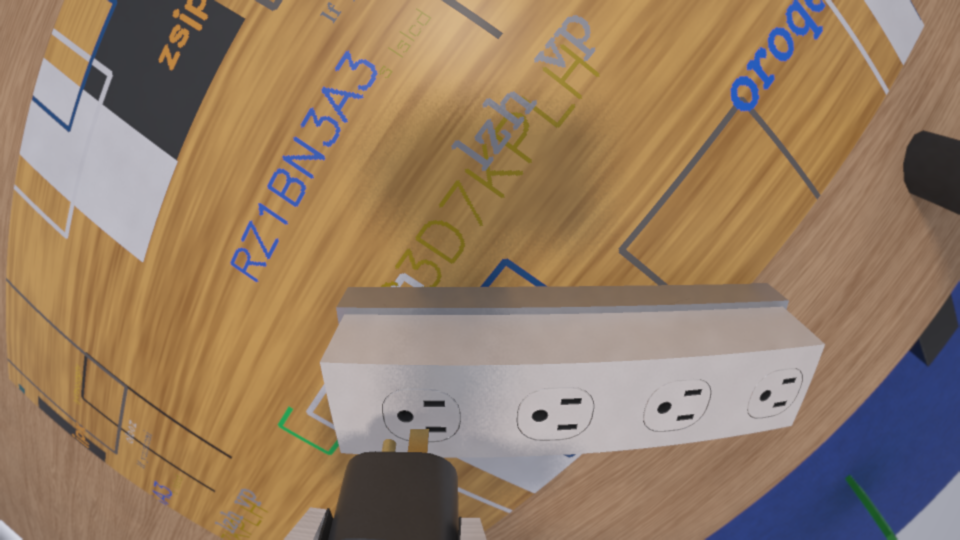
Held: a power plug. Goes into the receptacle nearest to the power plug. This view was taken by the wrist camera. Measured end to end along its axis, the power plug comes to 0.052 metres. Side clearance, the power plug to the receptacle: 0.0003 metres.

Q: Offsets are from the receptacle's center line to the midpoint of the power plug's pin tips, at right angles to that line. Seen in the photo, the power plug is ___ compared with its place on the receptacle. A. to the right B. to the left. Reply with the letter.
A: B

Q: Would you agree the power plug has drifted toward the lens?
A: No
